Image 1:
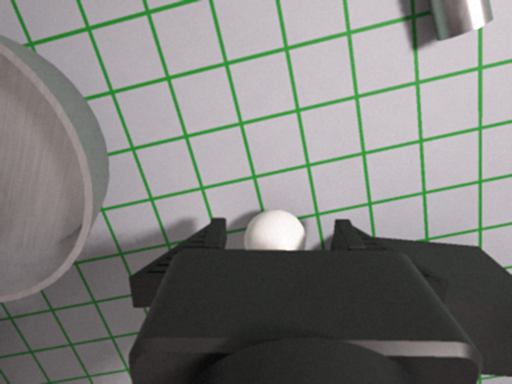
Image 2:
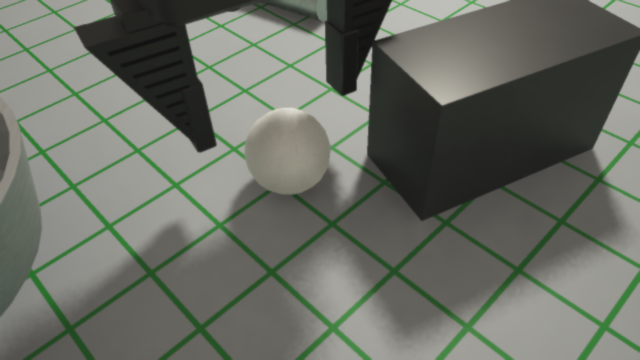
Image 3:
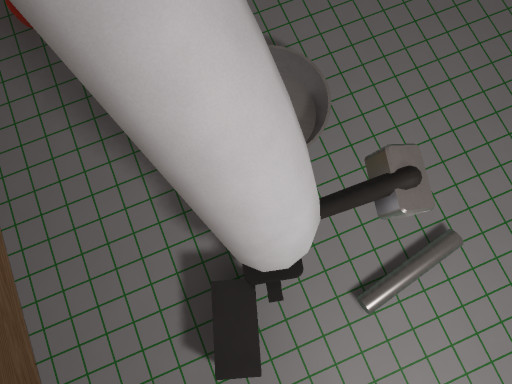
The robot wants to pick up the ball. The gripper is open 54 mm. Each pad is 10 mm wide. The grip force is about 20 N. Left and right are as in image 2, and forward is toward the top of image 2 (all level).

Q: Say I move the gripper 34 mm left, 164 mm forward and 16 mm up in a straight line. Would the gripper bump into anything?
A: No
